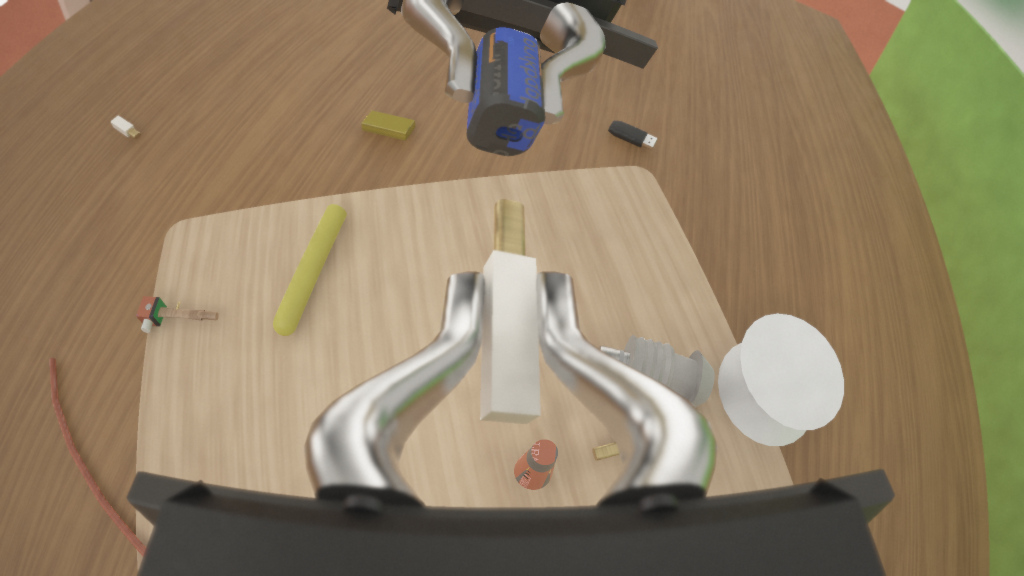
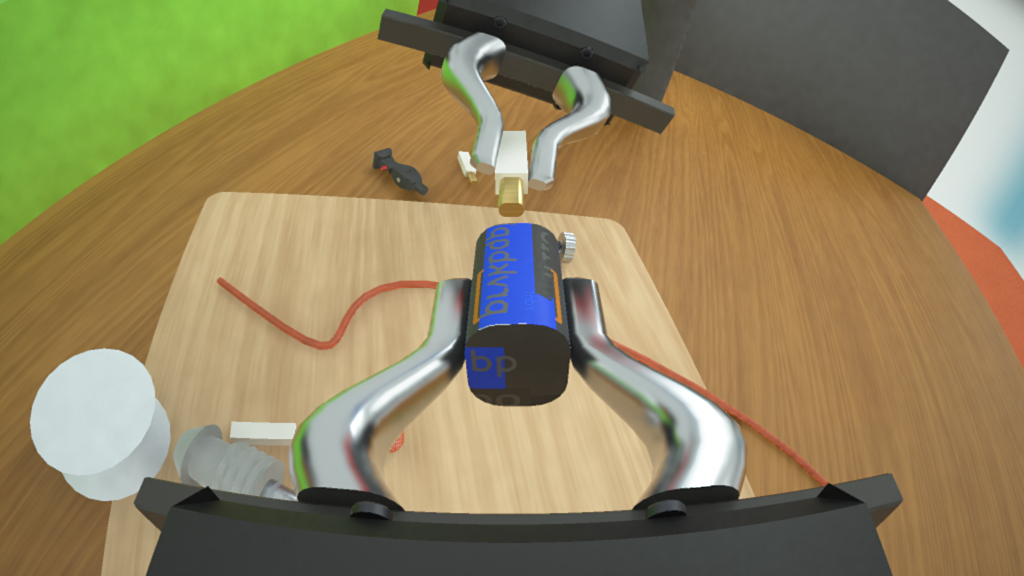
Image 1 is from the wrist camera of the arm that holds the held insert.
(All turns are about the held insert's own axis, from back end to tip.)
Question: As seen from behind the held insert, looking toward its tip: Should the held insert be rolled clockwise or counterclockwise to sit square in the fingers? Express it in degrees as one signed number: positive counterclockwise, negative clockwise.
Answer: 20
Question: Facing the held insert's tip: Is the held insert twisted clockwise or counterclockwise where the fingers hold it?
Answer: counterclockwise
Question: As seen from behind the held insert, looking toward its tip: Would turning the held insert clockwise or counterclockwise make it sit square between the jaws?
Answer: counterclockwise
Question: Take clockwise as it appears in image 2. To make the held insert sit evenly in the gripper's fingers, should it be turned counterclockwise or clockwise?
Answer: clockwise
